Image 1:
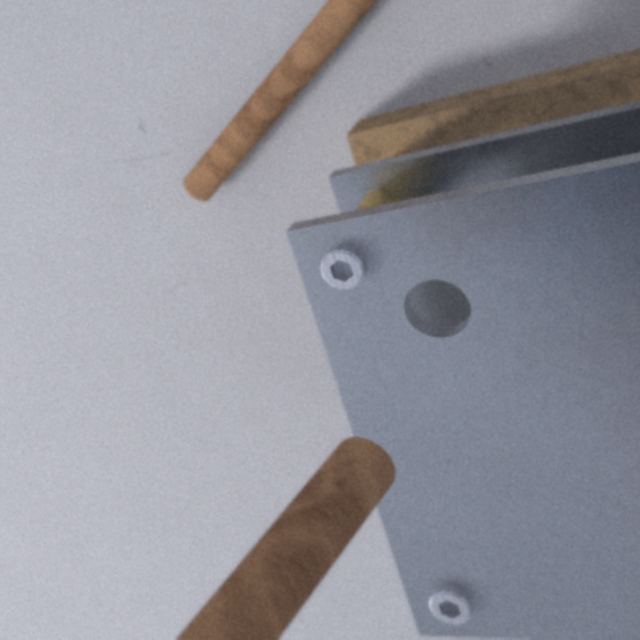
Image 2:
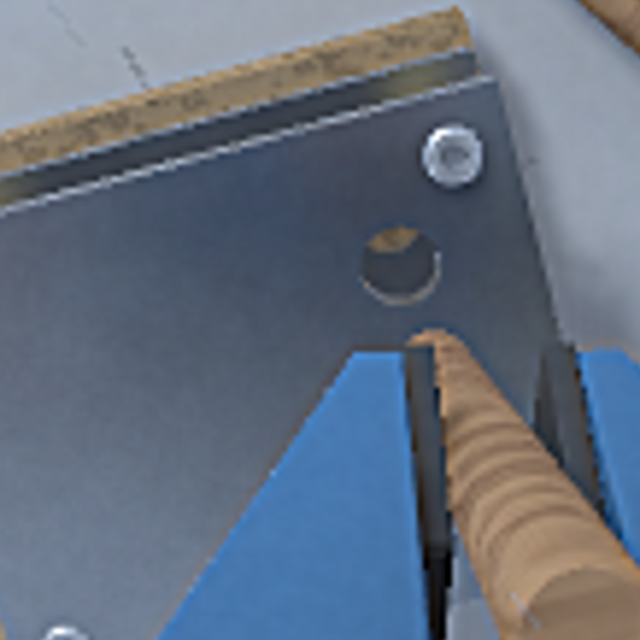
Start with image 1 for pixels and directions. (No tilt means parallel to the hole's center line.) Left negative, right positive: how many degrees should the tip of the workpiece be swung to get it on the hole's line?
-10°

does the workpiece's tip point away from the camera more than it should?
no

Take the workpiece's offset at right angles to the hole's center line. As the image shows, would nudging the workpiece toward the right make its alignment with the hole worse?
No

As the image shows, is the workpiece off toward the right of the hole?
No

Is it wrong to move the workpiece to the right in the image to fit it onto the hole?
No
